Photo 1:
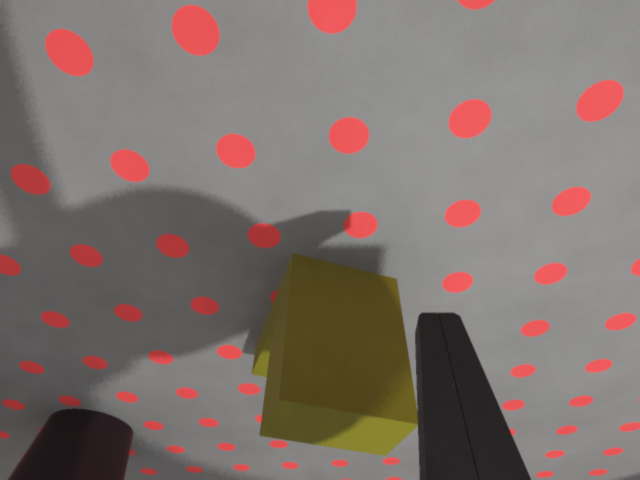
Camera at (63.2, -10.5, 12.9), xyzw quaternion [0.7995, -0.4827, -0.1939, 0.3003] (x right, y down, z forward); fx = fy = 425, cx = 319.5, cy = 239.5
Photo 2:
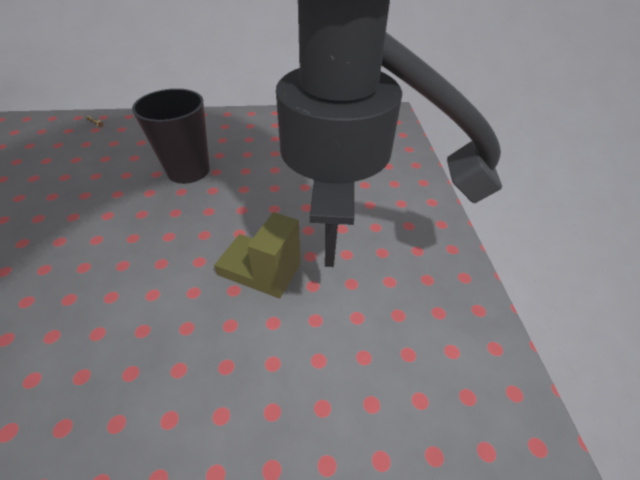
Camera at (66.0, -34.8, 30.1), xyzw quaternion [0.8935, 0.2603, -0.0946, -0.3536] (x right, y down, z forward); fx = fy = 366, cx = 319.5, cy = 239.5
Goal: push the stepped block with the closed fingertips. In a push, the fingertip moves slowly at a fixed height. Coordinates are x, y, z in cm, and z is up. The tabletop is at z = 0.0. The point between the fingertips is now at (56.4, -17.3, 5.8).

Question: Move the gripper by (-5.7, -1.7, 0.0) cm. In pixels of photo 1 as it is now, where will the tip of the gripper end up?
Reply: (375, 420)

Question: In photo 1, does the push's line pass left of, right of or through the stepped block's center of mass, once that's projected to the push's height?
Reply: Right of it

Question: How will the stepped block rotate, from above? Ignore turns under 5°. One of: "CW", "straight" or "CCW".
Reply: CW
